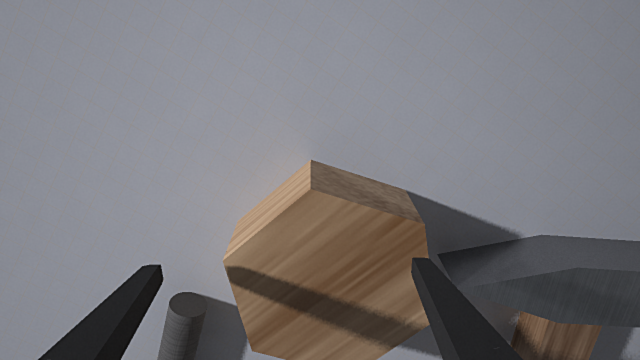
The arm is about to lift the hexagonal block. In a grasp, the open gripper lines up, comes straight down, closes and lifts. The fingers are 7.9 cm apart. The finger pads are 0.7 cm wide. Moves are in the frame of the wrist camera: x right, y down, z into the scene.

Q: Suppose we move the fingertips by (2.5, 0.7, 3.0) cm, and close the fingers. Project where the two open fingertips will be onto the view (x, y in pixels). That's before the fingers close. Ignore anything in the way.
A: (255, 272) and (457, 266)

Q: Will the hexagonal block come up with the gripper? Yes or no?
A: No
